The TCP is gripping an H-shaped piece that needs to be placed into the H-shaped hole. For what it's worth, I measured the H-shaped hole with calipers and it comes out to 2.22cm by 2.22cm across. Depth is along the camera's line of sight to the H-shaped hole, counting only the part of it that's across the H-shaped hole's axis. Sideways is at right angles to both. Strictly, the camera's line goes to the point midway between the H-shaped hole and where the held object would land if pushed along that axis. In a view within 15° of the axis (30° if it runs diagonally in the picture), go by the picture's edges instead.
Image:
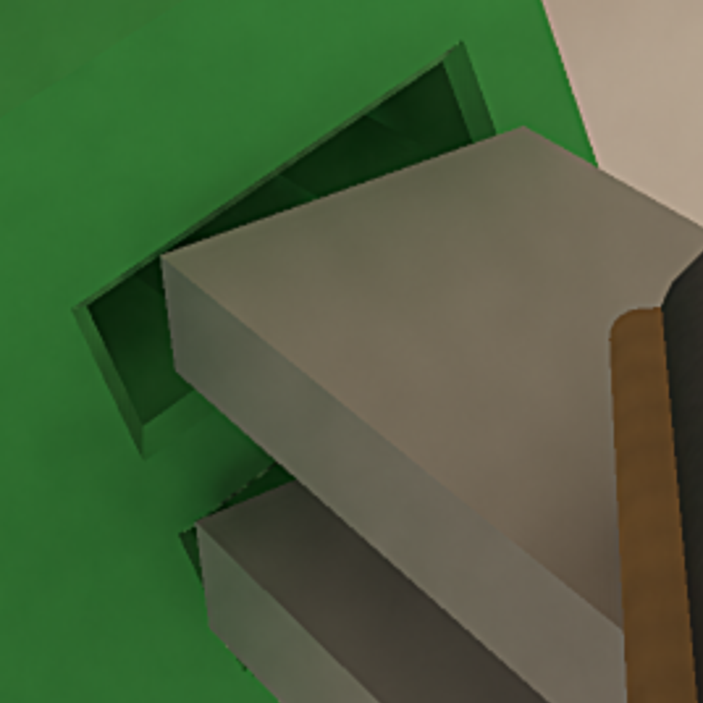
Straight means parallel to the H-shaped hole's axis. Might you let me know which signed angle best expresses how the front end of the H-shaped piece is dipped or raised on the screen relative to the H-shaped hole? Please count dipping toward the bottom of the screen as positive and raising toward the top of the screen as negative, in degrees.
-2°

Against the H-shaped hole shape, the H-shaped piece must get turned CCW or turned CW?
CCW

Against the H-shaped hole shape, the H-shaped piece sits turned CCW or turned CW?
CW

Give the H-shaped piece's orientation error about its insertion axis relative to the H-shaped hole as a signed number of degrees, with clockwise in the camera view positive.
15°
